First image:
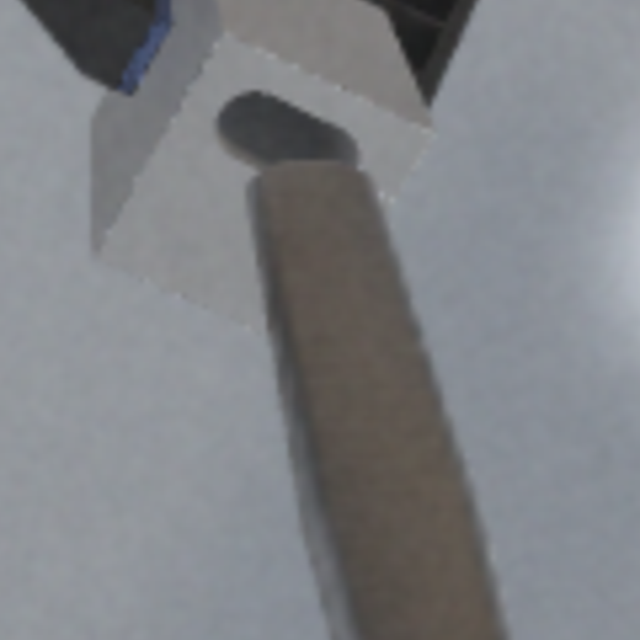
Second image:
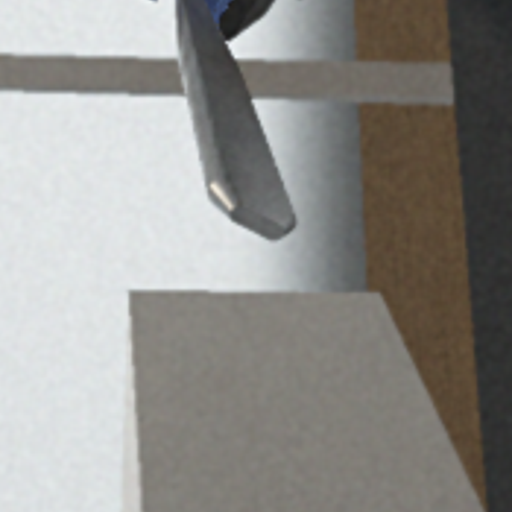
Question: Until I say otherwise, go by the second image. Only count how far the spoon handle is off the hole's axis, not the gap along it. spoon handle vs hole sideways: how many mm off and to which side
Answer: 4.4 mm, right
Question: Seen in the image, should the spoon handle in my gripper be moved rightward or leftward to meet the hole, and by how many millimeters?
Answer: Leftward, 4.4 mm
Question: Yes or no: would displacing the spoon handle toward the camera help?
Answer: No
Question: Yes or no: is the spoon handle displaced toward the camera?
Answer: Yes
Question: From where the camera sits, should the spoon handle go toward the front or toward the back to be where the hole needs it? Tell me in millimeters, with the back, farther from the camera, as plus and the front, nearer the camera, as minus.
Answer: +4.0 mm
